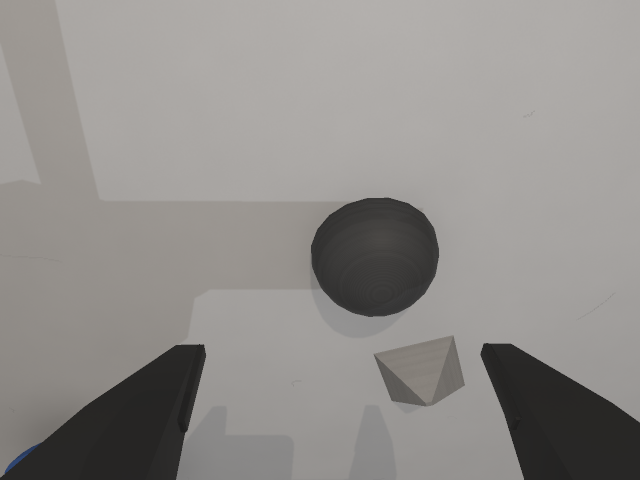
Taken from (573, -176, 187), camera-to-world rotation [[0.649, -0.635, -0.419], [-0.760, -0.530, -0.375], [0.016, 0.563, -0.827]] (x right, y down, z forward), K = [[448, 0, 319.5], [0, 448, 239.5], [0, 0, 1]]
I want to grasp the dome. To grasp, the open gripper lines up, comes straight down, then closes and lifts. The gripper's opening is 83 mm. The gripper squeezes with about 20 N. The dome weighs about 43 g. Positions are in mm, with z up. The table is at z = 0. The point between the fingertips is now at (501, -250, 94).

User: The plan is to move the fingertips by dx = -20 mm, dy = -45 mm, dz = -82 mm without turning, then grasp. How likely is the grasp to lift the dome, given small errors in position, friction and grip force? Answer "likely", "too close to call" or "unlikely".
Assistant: too close to call

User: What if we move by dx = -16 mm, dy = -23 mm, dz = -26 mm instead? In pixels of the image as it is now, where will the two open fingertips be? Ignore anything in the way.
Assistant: (249, 345) and (465, 344)

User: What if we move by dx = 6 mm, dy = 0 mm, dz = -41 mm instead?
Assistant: (236, 255) and (459, 255)

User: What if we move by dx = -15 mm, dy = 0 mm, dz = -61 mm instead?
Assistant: (214, 257) and (408, 257)

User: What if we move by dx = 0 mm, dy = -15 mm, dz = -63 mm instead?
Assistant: (264, 252) and (457, 253)

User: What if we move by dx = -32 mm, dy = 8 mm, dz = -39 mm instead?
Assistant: (162, 307) and (372, 307)

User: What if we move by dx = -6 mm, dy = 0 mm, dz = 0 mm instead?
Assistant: (195, 359) and (466, 358)
